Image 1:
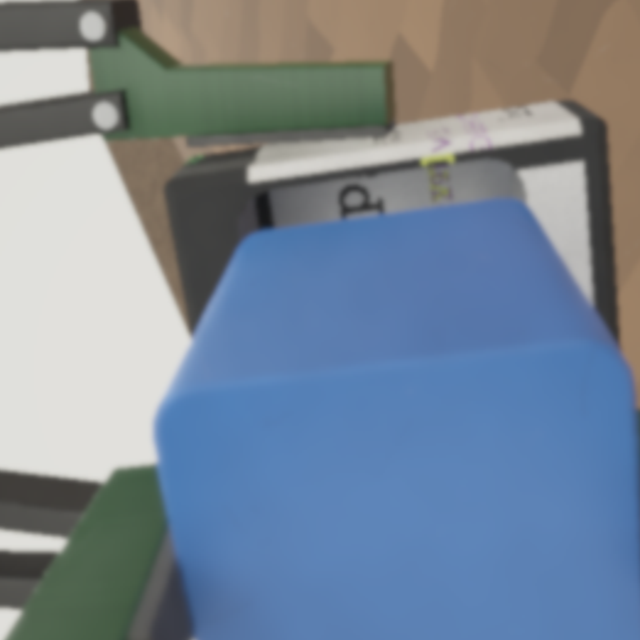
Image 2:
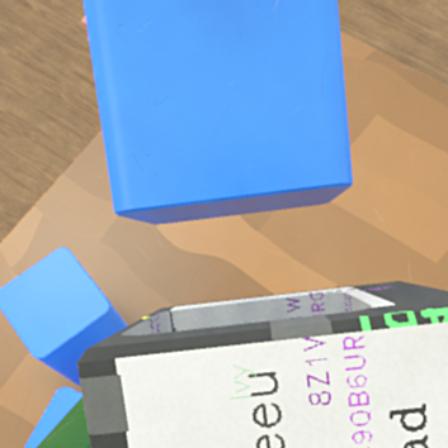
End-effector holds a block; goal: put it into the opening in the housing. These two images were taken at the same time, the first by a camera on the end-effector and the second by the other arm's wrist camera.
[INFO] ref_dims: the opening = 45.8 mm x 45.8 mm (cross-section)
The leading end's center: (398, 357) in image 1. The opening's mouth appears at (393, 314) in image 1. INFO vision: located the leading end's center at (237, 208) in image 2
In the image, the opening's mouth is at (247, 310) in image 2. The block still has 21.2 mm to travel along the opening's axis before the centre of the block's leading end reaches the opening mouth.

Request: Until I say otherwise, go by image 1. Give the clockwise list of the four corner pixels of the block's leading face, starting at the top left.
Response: (234, 237), (531, 196), (555, 472), (280, 500)
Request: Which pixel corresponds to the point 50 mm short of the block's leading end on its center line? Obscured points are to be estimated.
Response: (405, 516)
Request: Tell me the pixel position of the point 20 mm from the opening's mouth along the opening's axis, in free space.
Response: (394, 353)
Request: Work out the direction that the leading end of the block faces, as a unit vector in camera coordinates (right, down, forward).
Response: [0.09, -0.34, 0.94]
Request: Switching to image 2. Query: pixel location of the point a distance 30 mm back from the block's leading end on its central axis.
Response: (219, 55)
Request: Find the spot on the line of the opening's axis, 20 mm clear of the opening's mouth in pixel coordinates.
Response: (236, 214)
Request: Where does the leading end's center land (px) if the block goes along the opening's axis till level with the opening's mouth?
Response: (248, 309)
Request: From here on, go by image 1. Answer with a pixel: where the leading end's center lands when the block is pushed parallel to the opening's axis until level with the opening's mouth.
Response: (396, 315)
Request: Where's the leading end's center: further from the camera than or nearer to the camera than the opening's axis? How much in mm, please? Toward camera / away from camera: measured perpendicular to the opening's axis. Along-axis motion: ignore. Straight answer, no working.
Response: Further, 0.2 mm
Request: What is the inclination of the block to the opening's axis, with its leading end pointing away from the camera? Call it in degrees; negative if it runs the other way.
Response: -0.1
